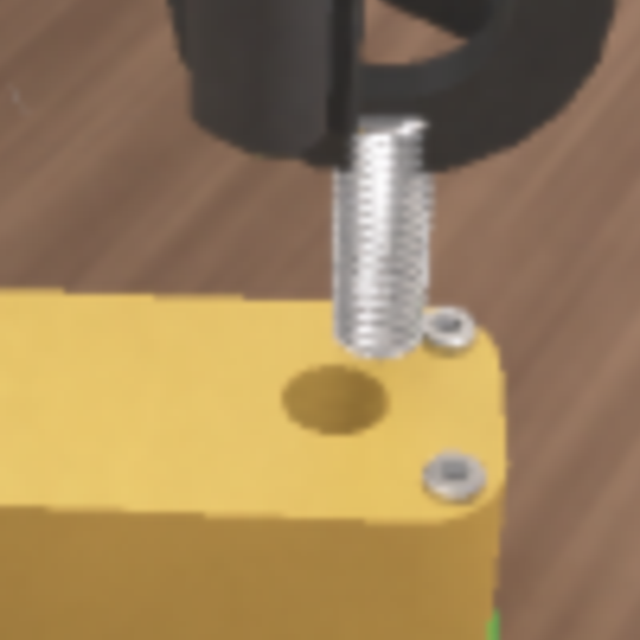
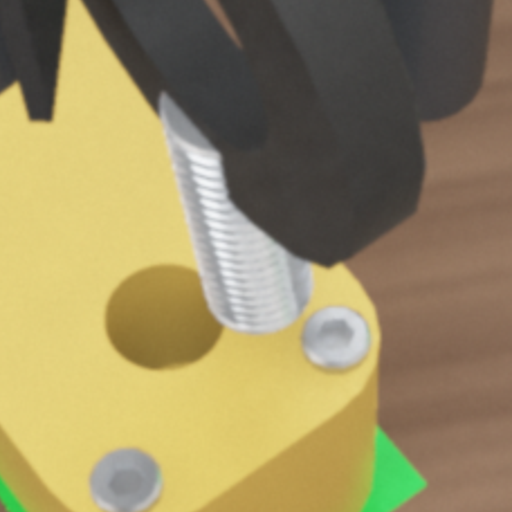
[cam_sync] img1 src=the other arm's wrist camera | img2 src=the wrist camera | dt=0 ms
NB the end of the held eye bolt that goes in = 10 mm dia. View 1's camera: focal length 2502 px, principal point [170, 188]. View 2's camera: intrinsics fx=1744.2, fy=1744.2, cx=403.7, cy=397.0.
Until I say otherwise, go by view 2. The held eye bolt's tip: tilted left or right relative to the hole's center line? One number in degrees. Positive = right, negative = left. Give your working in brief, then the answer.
Tip at [259, 288]
30 mm back along its center line: [223, 99]
If it were straight, that would be at [242, 95]
The difference has a component of 19.2 px left
At about 13.41 px/mm, that's 19.2 / 13.41 = 1.4 mm
Its tail end leans asin(1.4 / 30) = 3° that way, so its tip points right
=> 3

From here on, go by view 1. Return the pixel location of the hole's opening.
[335, 399]

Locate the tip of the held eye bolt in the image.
[377, 331]

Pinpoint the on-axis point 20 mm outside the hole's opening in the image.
[342, 244]

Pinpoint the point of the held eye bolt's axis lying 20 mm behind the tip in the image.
[383, 180]

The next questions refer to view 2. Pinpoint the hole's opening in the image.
[165, 316]

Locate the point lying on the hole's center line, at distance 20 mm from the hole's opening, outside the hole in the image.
[142, 201]

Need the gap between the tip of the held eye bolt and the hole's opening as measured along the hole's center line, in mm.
3.1 mm

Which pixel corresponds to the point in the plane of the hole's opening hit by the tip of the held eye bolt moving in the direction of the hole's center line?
[260, 304]

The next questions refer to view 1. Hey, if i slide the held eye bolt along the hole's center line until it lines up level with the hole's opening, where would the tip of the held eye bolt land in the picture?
[376, 353]

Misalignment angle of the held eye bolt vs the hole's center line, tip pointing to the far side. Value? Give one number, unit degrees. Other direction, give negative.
3

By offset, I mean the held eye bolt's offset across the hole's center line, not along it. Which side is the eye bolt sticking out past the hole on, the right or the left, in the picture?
right

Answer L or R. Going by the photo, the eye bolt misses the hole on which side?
R
